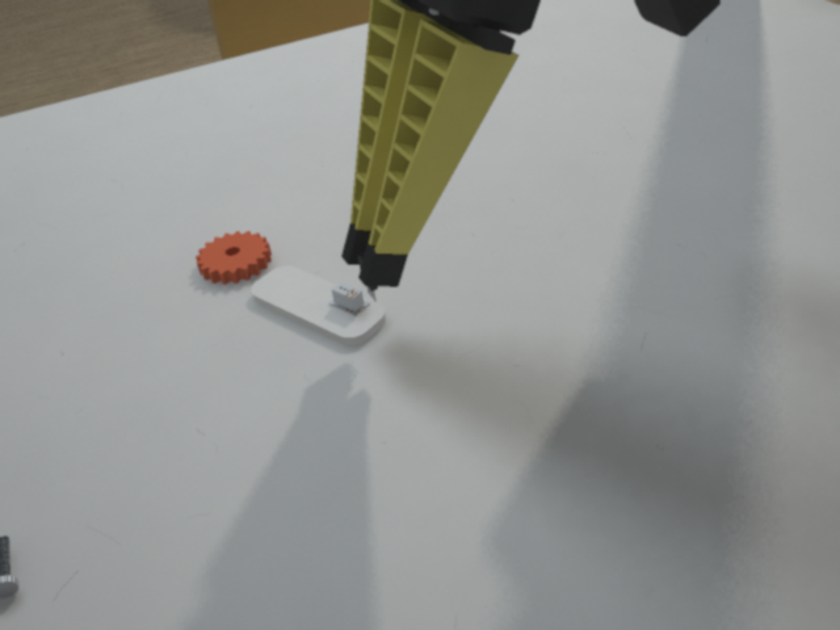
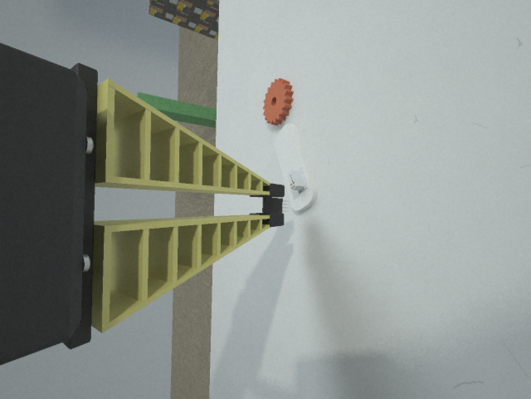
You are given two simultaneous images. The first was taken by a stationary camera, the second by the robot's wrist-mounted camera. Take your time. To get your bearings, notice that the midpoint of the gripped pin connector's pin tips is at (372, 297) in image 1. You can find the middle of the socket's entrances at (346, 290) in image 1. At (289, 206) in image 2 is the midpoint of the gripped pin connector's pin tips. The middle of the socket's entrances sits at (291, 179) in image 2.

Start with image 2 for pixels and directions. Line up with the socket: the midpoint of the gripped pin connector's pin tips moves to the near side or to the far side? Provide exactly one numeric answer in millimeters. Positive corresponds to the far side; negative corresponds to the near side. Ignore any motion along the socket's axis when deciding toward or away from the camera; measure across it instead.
7.0

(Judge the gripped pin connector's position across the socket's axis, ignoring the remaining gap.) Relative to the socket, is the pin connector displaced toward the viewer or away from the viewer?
Toward the viewer

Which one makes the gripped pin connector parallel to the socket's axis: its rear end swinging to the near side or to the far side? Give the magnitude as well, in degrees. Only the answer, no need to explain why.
0 degrees

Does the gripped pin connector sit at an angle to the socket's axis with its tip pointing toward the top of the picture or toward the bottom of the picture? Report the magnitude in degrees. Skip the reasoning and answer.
Down, 2 degrees

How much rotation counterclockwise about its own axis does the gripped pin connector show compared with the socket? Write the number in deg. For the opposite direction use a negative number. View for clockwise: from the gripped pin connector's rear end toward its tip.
-25

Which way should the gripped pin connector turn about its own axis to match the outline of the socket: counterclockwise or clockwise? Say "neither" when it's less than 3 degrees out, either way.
Counterclockwise

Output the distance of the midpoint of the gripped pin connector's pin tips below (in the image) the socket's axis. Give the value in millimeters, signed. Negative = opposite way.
20.9

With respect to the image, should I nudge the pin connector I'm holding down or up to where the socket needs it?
up

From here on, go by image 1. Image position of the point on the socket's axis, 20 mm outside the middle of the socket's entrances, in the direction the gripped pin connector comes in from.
(340, 258)

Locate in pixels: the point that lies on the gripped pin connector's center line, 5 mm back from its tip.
(370, 289)

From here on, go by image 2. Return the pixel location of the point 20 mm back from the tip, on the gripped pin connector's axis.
(267, 205)

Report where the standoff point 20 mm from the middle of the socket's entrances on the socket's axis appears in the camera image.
(271, 178)

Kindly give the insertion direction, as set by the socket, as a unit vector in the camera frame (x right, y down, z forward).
[0.86, 0.02, 0.51]

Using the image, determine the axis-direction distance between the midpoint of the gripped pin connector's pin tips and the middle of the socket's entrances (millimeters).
6.8 mm

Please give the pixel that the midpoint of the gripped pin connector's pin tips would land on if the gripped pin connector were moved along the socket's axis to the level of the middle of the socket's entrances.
(296, 206)

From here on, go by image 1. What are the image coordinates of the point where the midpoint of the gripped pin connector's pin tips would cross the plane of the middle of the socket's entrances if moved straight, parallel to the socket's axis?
(373, 308)

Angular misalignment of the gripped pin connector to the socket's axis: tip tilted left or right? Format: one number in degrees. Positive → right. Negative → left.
0
